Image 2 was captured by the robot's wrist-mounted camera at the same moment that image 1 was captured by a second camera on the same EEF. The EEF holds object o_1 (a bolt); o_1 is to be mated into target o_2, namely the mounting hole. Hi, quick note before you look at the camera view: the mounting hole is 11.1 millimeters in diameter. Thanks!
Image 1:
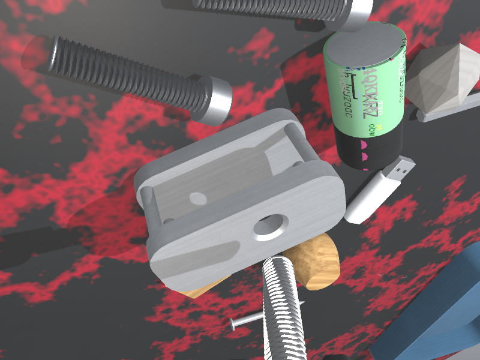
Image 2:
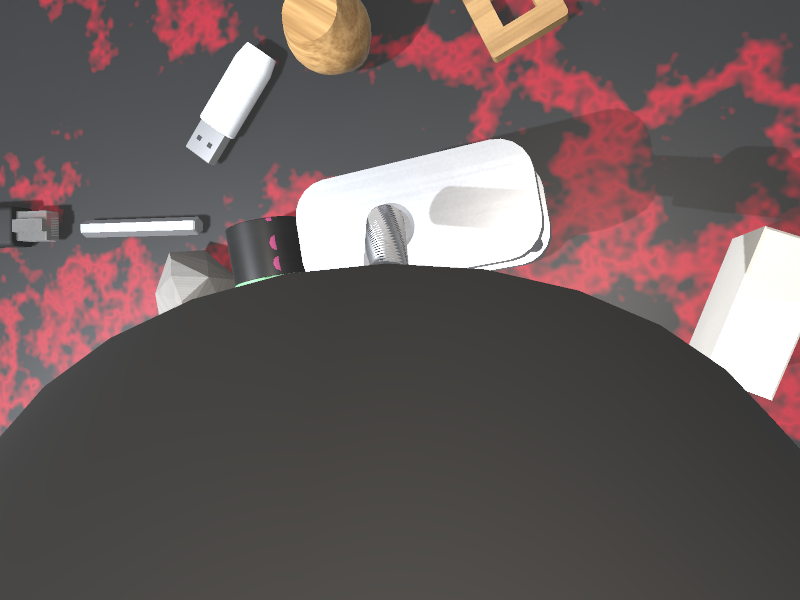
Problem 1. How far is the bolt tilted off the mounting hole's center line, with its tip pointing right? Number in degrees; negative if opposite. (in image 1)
11

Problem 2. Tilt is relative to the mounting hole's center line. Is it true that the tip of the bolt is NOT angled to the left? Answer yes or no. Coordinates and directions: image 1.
yes

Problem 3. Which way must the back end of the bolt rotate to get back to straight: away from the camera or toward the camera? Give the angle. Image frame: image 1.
Away from the camera, 29°

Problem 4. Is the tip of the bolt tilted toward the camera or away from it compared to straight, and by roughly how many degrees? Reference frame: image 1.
Away from the camera, 29°
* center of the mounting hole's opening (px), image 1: (270, 227)
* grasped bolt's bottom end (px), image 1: (277, 267)
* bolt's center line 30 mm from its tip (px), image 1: (283, 338)
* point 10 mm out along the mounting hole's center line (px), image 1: (281, 251)
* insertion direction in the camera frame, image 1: [-0.32, -0.67, 0.67]
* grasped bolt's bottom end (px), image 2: (385, 222)
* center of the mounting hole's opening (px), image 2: (390, 227)
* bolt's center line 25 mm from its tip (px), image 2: (386, 259)
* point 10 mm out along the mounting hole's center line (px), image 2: (379, 224)
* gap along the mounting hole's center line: 15.4 mm
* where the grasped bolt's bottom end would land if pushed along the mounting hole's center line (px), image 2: (402, 227)
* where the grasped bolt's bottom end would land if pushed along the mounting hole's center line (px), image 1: (260, 230)

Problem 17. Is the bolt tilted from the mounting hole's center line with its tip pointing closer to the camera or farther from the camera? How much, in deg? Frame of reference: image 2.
farther, 26°

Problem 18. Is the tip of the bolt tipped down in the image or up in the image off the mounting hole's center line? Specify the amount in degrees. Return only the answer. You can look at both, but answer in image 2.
up, 18°

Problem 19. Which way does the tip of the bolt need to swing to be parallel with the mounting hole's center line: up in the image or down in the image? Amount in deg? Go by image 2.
down, 18°
